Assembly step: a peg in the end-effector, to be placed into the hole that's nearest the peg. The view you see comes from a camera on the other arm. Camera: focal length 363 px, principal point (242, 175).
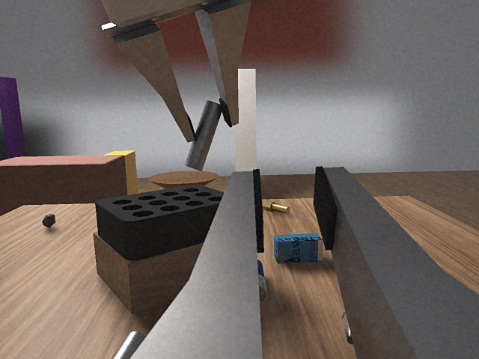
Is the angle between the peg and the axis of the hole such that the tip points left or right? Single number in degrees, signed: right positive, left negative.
-21
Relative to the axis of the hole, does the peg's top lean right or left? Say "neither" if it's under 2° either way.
right
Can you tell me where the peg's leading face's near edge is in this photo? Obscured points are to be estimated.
(193, 168)
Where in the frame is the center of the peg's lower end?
(193, 168)
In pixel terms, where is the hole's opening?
(194, 203)
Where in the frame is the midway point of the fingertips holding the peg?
(211, 130)
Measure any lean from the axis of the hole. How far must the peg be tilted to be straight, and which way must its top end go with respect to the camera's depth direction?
6 degrees, top end toward the camera
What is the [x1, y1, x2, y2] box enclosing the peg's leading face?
[184, 165, 202, 171]
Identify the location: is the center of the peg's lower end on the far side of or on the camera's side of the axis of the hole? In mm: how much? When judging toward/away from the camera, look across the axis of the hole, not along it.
Unclear from this view: probably between 3.0 mm to the camera's side and 11.0 mm to the far side. A closer look or another angle would help.
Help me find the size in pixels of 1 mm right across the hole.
1.2
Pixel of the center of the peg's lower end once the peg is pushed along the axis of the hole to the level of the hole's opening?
(194, 202)
